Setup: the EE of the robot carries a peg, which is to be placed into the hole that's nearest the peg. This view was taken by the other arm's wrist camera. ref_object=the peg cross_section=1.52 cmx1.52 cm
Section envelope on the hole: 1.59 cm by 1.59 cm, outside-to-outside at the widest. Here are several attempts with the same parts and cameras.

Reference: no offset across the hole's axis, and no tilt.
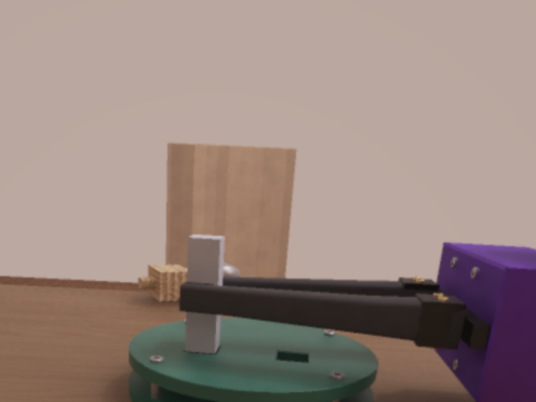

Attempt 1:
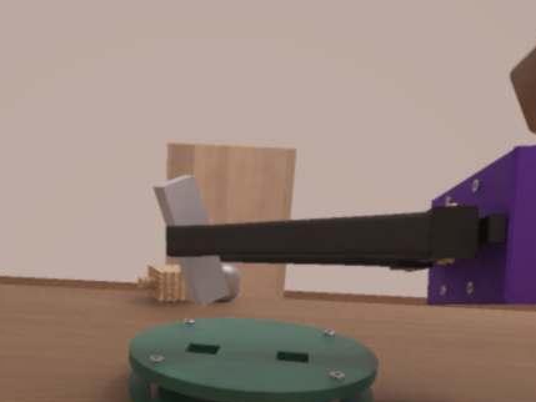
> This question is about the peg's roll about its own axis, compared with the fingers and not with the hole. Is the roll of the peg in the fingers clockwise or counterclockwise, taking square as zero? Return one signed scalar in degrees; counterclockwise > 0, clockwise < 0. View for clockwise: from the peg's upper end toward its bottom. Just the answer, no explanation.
23.5
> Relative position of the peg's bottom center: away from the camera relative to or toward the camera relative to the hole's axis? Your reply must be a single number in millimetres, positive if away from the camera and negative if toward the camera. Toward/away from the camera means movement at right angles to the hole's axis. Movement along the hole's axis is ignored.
-7.3
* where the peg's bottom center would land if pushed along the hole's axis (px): (207, 352)

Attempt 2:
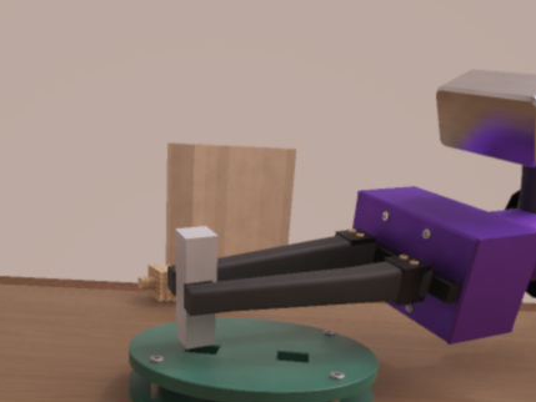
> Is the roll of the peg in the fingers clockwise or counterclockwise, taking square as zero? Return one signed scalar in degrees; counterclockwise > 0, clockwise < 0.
0.0
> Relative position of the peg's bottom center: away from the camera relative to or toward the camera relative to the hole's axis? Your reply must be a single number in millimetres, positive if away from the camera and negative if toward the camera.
0.5
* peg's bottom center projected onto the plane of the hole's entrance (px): (195, 347)

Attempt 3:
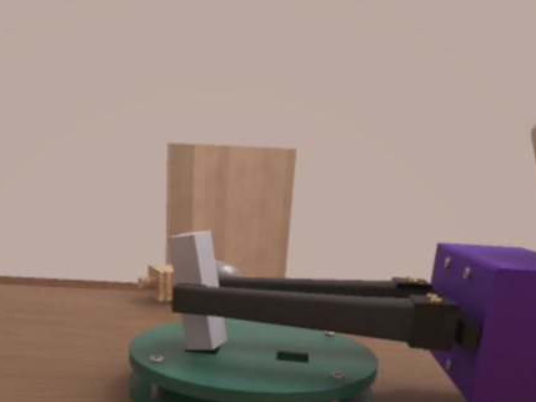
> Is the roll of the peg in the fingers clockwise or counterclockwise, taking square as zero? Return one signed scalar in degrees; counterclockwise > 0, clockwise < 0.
-20.7
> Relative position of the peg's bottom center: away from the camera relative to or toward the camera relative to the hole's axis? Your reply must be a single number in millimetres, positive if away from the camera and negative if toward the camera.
-0.5
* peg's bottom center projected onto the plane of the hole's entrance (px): (207, 349)

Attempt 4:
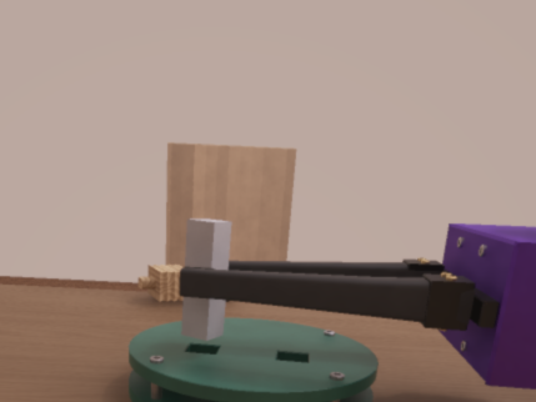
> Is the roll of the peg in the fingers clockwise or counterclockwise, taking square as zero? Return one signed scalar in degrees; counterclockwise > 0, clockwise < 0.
-23.6
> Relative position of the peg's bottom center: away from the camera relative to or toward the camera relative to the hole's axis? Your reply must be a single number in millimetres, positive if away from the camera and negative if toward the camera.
-2.7
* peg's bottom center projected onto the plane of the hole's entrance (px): (201, 350)

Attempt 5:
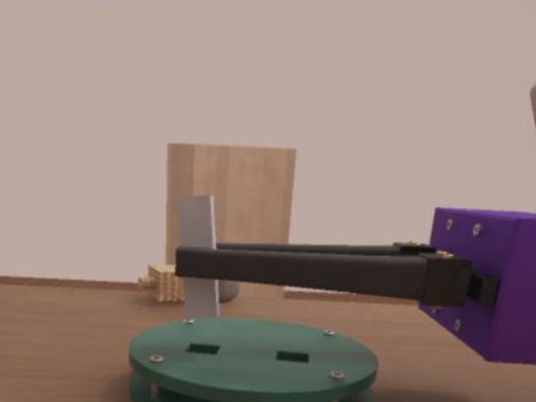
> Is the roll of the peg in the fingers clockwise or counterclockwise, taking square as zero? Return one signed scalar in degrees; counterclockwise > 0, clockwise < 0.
0.2
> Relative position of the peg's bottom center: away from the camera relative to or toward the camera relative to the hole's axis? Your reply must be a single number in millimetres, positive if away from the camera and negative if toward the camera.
-7.6
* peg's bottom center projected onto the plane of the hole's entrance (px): (201, 352)

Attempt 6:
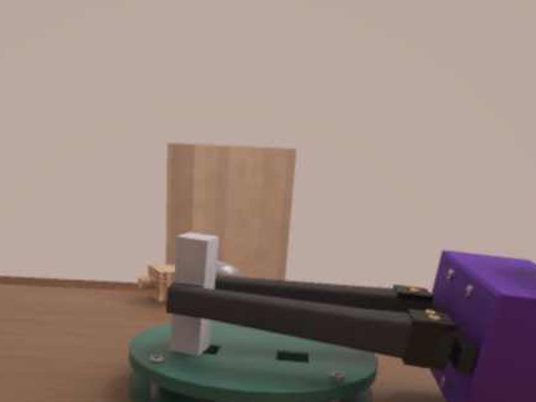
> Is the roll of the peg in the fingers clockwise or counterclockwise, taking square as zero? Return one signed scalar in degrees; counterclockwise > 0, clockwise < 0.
-9.7
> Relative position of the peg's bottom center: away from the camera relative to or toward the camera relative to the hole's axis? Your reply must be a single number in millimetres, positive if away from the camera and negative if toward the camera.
-3.5
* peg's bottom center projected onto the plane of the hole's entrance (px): (189, 350)

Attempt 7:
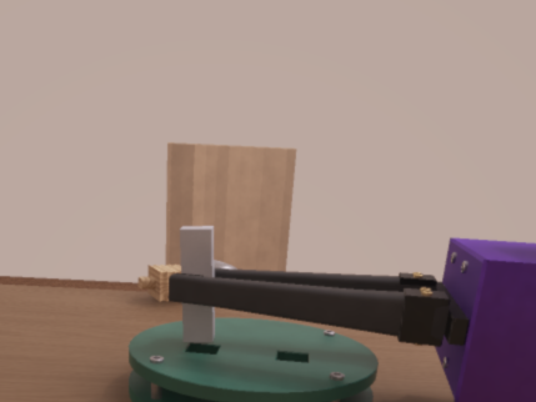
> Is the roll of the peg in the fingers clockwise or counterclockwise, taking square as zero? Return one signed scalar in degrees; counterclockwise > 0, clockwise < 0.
12.3
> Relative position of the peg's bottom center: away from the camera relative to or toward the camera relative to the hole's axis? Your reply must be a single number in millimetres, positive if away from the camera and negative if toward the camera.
6.2
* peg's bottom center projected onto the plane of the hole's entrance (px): (199, 344)
